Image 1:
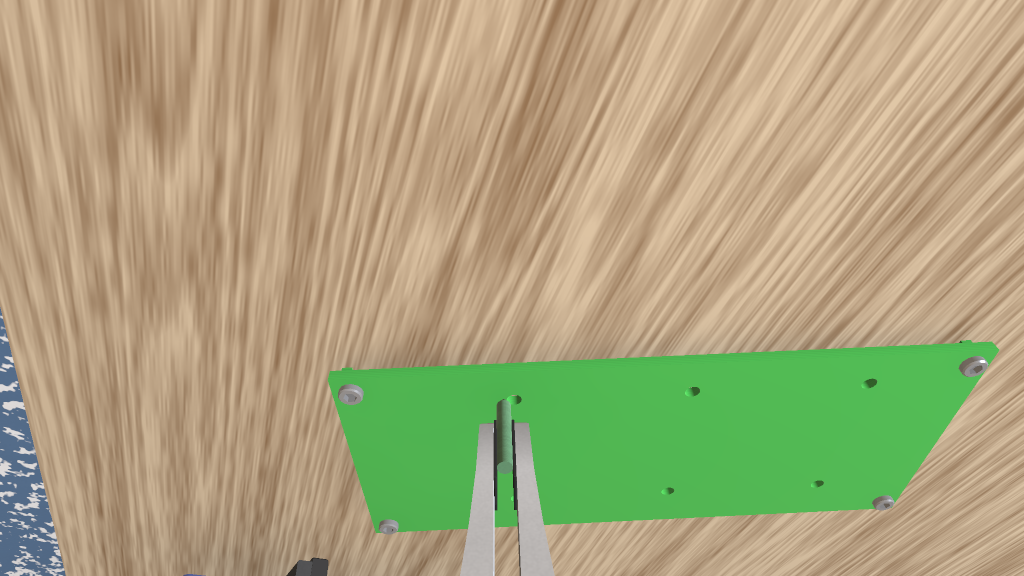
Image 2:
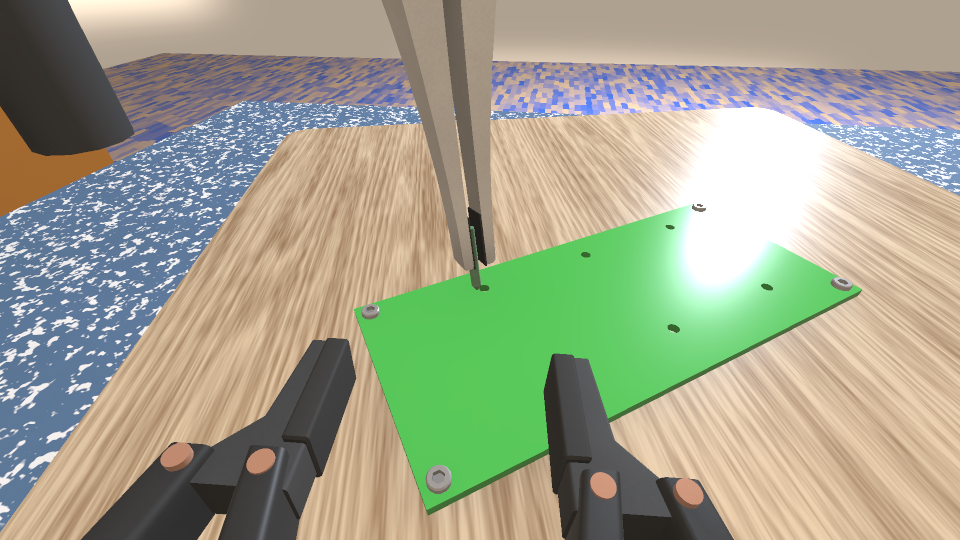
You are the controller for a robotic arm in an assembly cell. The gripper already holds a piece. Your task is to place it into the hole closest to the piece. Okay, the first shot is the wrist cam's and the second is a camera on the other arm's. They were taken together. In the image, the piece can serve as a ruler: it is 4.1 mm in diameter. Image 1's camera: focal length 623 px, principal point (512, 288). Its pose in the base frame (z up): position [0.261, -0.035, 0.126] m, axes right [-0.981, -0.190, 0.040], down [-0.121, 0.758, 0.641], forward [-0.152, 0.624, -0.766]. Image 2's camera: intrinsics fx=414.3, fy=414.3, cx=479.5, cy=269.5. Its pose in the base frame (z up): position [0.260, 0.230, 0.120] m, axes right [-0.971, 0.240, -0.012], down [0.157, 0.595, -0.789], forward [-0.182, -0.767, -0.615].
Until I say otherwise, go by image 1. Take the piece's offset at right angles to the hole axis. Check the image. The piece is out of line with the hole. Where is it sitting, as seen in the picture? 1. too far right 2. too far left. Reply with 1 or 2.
2
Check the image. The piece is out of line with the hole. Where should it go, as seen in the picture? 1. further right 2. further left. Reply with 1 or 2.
1
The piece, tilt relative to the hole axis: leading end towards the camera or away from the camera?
Away
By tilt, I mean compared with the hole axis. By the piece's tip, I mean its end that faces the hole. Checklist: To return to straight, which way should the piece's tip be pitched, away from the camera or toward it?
The tip should be pitched 13° toward the camera.
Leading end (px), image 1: (503, 400)
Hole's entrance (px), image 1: (514, 399)
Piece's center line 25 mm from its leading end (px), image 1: (504, 461)
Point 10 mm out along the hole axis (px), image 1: (515, 427)
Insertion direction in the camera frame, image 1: [-0.04, -0.64, 0.77]
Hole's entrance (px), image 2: (484, 288)
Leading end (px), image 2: (477, 289)
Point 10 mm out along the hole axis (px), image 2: (484, 269)
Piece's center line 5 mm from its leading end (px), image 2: (475, 278)
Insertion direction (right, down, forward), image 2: [0.01, 0.79, 0.61]
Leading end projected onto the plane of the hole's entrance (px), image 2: (477, 290)
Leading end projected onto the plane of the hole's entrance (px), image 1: (503, 399)
